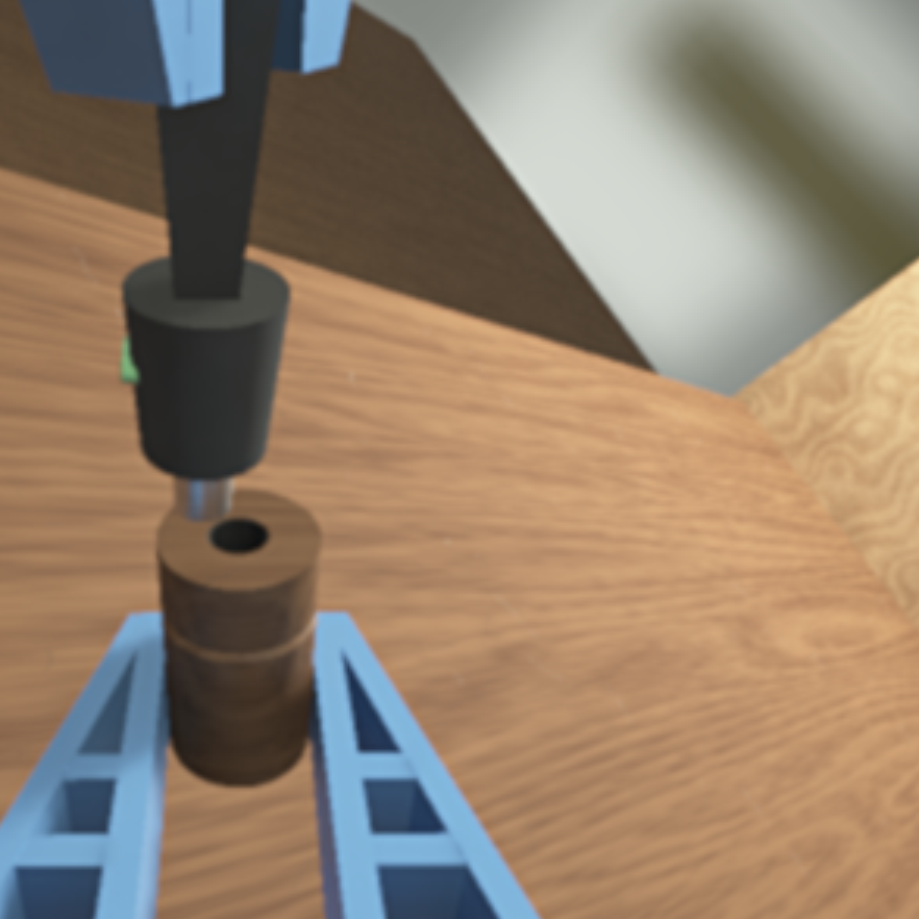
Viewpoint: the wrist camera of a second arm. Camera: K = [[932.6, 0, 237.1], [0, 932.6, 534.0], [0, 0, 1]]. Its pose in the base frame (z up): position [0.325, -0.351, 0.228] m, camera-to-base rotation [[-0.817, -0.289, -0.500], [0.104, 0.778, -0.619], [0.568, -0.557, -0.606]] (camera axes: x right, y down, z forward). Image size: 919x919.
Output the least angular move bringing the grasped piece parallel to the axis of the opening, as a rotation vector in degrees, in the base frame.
[3, 2, -1]
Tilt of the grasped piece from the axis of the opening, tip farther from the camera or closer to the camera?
farther
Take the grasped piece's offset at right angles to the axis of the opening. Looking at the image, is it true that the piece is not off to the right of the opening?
Yes
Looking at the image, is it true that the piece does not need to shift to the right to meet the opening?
No
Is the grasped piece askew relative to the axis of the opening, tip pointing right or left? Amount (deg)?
2.3 degrees left
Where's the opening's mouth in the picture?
(238,535)
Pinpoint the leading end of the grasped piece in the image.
(202,504)
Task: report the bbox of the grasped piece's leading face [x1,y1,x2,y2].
[173, 487, 231, 523]
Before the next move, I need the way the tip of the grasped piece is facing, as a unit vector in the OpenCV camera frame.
[-0.04, 0.76, 0.65]
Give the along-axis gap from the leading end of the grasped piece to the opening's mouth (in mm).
4
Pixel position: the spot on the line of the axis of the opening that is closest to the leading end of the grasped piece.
(238,499)
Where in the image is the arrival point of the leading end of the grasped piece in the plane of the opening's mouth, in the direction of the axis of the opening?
(203,541)
